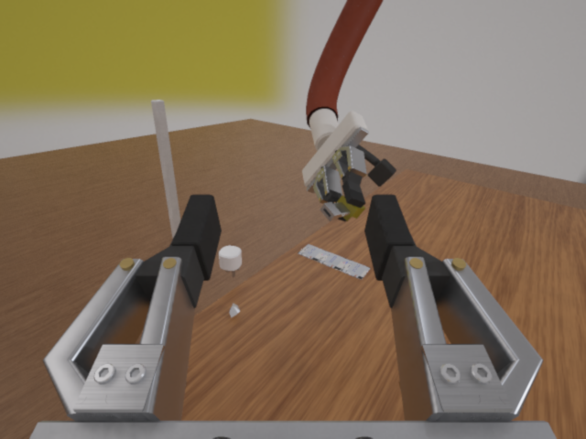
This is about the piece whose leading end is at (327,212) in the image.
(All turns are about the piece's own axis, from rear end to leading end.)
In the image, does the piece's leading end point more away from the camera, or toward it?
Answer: toward
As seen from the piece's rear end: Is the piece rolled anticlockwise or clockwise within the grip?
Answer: clockwise
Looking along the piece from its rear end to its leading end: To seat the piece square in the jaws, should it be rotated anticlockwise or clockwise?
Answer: anticlockwise
